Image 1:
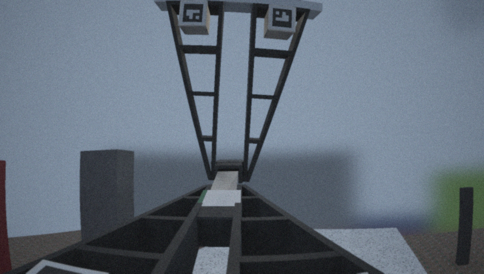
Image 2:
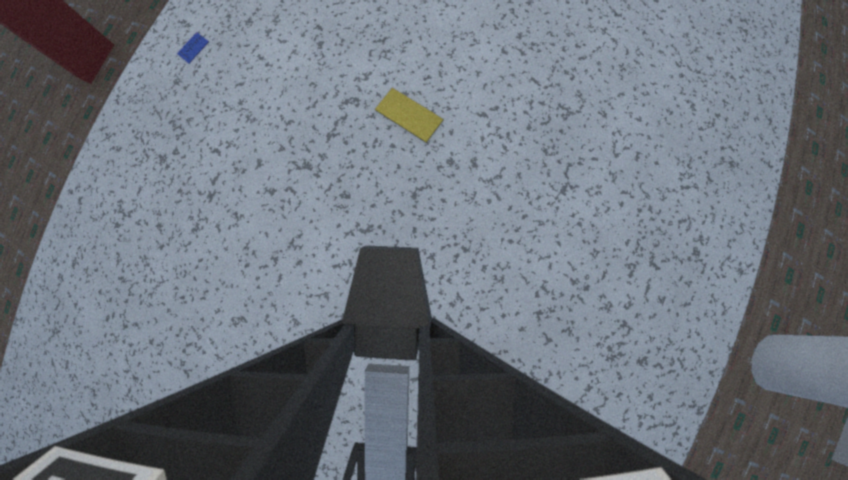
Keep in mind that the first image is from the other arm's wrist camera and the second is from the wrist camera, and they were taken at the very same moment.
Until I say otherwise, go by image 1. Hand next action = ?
It's lined up and straight, so slide it straight on.
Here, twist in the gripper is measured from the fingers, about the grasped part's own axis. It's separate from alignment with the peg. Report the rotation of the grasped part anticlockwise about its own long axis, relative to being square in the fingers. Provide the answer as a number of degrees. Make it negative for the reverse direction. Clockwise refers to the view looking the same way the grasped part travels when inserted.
-3.9
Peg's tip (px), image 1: [228, 176]
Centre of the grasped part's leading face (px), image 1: [228, 174]
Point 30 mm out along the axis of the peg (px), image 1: [230, 166]
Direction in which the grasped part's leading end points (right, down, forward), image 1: [-0.01, 0.11, -0.99]
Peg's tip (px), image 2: [387, 368]
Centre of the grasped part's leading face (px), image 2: [387, 352]
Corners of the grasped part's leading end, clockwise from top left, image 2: [361, 344], [419, 347], [416, 361], [353, 357]
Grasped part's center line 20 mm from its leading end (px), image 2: [388, 285]
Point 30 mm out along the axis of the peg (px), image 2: [389, 267]
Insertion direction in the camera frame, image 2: [-0.03, 1.00, 0.09]
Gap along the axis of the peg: 5 mm
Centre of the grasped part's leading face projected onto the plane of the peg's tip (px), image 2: [387, 368]
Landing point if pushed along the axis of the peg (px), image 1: [228, 176]
